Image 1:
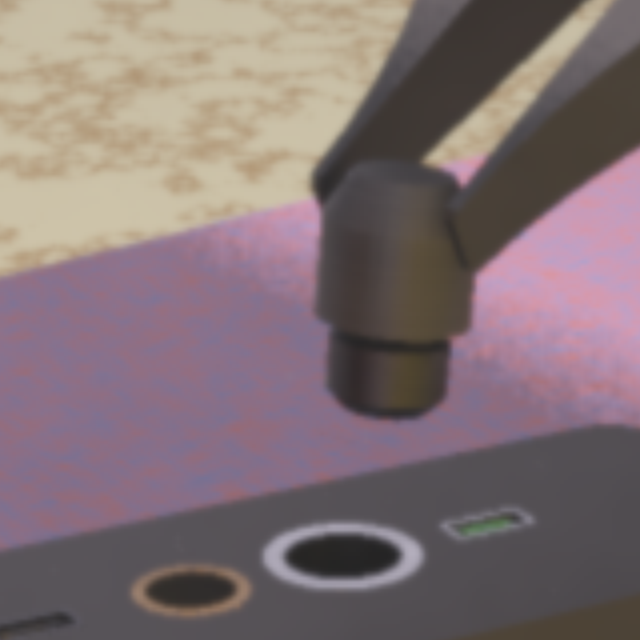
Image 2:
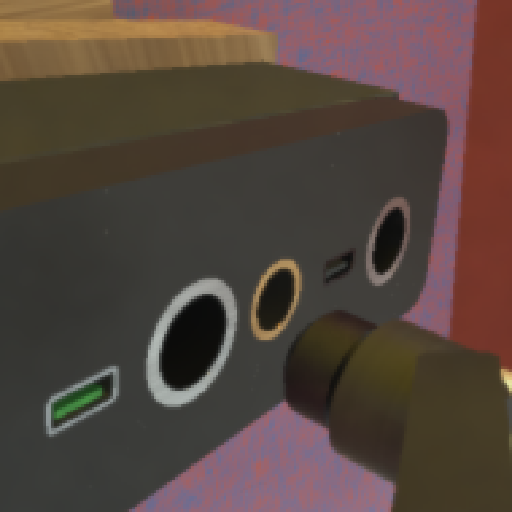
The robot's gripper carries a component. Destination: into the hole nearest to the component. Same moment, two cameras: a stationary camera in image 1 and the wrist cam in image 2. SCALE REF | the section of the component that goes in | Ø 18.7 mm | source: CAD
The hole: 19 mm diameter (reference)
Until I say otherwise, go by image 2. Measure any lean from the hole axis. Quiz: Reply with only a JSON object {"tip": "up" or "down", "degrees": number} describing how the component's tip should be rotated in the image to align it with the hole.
{"tip": "down", "degrees": 5.3}

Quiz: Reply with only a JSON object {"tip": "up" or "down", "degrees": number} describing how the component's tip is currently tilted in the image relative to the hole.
{"tip": "up", "degrees": 5.3}

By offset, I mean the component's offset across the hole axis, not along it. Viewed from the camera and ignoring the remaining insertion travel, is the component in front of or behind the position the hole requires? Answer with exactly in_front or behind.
in_front

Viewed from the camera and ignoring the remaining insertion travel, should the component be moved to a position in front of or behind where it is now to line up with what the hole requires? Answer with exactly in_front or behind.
behind
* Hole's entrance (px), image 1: (342, 556)
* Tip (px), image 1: (384, 407)
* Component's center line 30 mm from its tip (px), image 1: (401, 214)
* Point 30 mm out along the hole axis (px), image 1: (340, 376)
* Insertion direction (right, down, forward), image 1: [-0.02, 0.89, 0.46]
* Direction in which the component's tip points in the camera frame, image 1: [-0.11, 0.92, 0.38]
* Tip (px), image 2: (309, 355)
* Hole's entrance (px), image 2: (194, 342)
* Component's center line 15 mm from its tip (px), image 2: (380, 390)
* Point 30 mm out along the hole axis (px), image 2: (331, 392)
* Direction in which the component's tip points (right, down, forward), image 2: [-0.85, -0.31, 0.43]
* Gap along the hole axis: 26.9 mm
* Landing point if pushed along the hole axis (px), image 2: (183, 310)
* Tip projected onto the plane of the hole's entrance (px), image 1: (385, 569)
